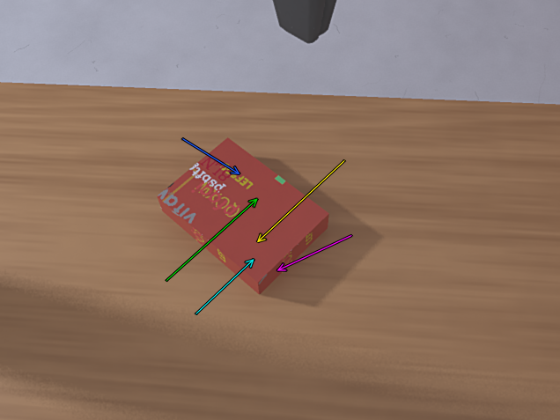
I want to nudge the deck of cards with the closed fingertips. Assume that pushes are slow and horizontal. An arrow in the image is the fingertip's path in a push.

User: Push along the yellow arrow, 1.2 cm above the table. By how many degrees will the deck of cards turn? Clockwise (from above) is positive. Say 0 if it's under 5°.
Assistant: 38
